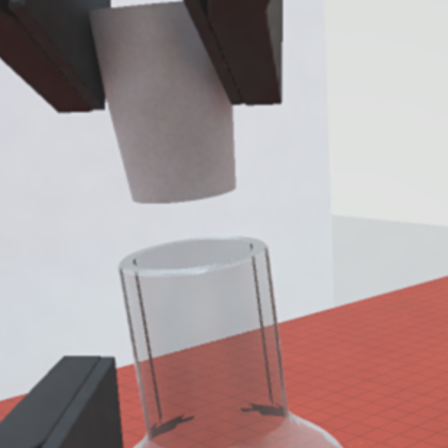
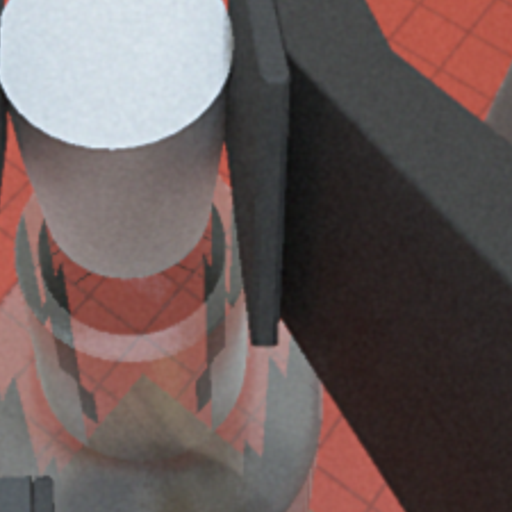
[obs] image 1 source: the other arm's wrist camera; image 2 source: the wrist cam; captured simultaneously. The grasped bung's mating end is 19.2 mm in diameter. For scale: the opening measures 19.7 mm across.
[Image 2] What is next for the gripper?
It's lined up and straight, so guide it straight in.
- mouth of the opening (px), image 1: (193, 253)
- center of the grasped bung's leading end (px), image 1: (184, 193)
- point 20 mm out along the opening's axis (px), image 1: (175, 130)
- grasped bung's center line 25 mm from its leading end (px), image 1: (160, 31)
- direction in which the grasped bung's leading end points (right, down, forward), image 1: [0.09, 0.95, 0.31]
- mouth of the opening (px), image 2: (131, 244)
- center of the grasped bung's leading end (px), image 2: (127, 199)
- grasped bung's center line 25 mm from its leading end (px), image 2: (115, 65)
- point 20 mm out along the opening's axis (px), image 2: (123, 150)
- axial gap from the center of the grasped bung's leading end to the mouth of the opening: 10.0 mm
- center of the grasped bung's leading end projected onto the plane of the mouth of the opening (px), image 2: (131, 243)
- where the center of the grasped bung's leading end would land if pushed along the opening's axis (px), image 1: (193, 253)
